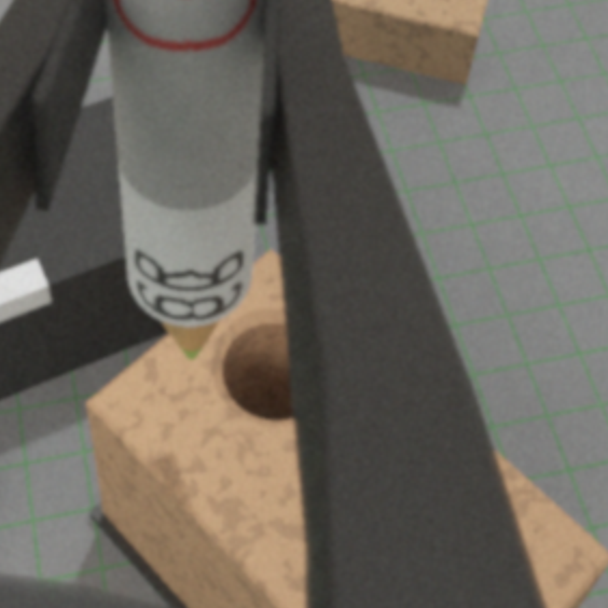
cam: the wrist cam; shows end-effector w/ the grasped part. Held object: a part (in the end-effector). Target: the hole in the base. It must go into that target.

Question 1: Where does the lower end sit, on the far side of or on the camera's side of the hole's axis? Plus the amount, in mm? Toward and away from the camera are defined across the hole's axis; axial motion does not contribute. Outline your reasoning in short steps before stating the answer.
Lower end at (191, 354), hole at (275, 365)
Gap along the axis ≈ 20.1 mm
Pushed straight in, it lands at (192, 408)
Its miss has a component of 46.1 px towards the camera
Scale that way ≈ 5.21 px/mm
Offset = 46.1 / 5.21 = 8.8 mm
Answer: 8.8 mm to the camera's side
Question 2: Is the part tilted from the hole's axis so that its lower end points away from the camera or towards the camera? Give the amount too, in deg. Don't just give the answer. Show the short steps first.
Lower end at (191, 354)
50 mm back along its center line: (189, 183)
If it were straight, that would be at (189, 183)
The difference has a component of 0.0 px away from the camera
At about 6.12 px/mm, that's 0.0 / 6.12 = 0.0 mm
Its top leans asin(0.0 / 50) = 0° that way
Answer: 0°
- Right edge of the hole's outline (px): (328, 368)
